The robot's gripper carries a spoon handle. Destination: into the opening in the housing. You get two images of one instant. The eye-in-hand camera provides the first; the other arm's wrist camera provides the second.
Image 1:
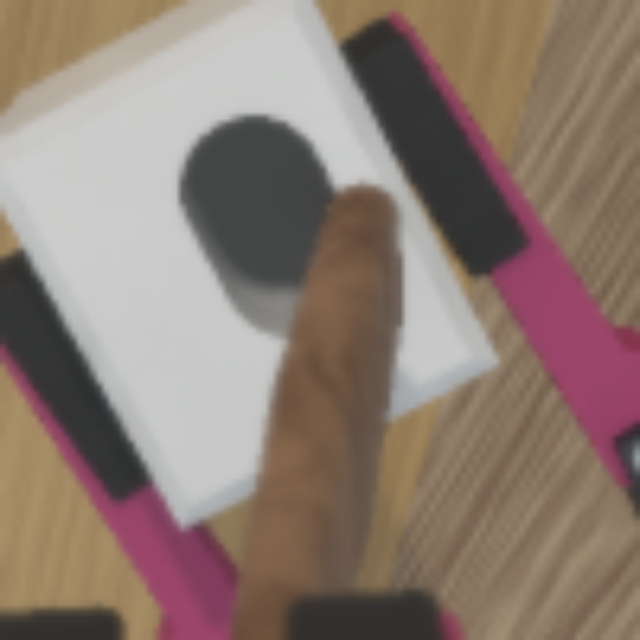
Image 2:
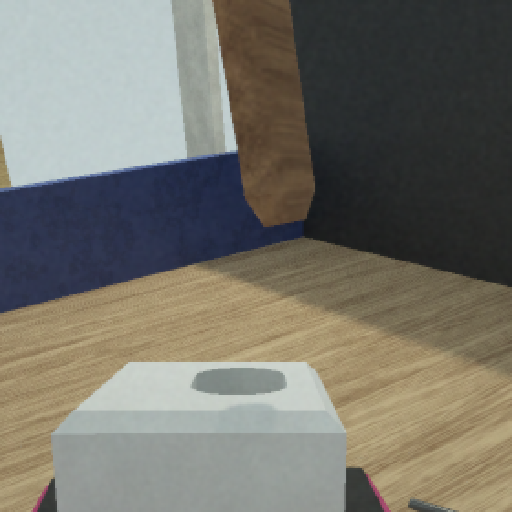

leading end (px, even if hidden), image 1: (367, 256)
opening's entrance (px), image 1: (273, 228)
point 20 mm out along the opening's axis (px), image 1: (282, 257)
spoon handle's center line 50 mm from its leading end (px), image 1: (327, 434)
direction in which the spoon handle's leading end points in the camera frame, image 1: [0.09, -0.34, 0.94]
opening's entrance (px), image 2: (239, 380)
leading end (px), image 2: (285, 223)
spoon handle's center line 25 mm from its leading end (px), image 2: (256, 27)
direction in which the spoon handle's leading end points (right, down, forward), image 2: [0.17, 0.95, 0.28]
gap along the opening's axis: 23.0 mm
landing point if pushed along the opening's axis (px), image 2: (284, 383)
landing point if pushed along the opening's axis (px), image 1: (348, 222)
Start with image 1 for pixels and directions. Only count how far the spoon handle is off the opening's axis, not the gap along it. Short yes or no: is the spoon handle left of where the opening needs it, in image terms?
No
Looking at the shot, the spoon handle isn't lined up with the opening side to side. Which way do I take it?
Left
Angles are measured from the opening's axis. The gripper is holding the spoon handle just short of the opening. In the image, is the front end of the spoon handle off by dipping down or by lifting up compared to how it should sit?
up
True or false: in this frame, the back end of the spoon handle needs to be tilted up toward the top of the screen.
True
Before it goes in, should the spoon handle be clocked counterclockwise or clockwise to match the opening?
counterclockwise
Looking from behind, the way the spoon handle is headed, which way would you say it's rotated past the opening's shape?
Clockwise.
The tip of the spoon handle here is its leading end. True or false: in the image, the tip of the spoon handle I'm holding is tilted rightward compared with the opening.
True
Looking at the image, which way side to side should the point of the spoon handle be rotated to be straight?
Left
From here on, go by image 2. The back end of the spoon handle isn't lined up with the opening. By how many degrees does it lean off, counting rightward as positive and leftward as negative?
-10°
